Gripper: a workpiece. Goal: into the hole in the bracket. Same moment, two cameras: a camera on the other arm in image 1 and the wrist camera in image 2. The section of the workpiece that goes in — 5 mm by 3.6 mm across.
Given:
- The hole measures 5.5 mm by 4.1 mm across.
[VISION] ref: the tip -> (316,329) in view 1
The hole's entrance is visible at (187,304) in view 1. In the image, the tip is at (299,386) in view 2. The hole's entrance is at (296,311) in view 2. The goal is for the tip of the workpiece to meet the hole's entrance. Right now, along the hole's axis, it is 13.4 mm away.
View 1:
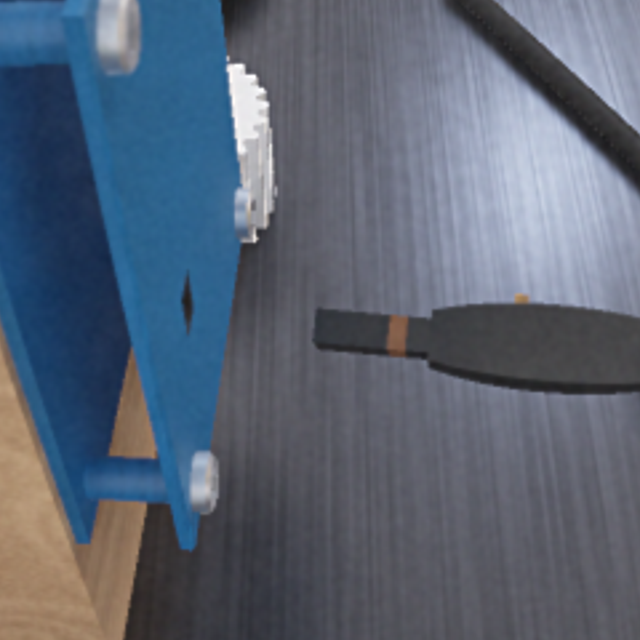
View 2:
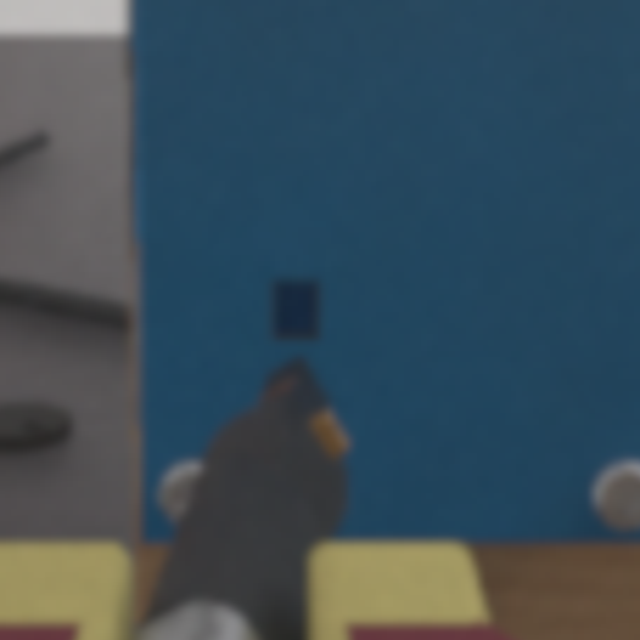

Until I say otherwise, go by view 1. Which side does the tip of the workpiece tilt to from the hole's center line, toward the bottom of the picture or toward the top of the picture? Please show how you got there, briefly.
Tip at (316,329)
30 mm back along its center line: (600,353)
If it were straight, that would be at (600,332)
The difference has a component of 20.9 px toward the bottom of the picture
At about 9.52 px/mm, that's 20.9 / 9.52 = 2.2 mm
Its back end leans asin(2.2 / 30) = 4° that way, so its tip points toward the top of the picture
Answer: up
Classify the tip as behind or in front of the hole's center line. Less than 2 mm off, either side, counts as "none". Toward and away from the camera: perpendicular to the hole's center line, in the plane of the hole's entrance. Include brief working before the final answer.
View 1: tip at (316,329), hole at (187,304)
View 2: tip at (299,386), hole at (296,311)
Let g be the gap along the axis, d the offset away from view 1's camera, and s the offset downward in view 1
s ≈ 2.4 mm
In view 1 it looks 13.7 mm out along the axis: 0.98 g + 0.18 d = 13.7
In view 2 it looks 6.7 mm out along the axis: 0.23 g + 0.76 d + 0.61 s = 6.7
Solving: g = 13.5 mm, d = 2.8 mm
Answer: behind
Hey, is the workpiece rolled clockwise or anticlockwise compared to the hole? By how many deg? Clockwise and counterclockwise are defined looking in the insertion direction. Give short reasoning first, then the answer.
Across its tip, its midline runs from (314,345) to (318,312)
Matched to the hole, that would run from (314,342) to (319,316)
So it's rolled about 31° anticlockwise
Answer: 31° anticlockwise
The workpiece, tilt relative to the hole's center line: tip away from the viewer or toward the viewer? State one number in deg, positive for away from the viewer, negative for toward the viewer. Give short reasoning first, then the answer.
If it were straight, the workpiece would be seen about 85° from end-on
It's seen about 83° from end-on
Its back end leans 85 - 83 = 2° toward the viewer, so its tip points away from the viewer
Answer: 2
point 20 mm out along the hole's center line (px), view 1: (378,307)
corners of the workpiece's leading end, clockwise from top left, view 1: (316,308), (321,316), (317,349), (312,341)
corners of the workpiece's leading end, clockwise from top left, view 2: (268,372), (302,353), (330,400), (297,419)
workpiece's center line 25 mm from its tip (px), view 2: (276,478)
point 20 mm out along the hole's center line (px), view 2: (299,365)
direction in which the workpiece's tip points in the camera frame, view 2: [0.09, -0.21, 0.97]
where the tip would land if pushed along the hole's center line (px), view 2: (297,348)
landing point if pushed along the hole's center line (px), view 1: (192,326)
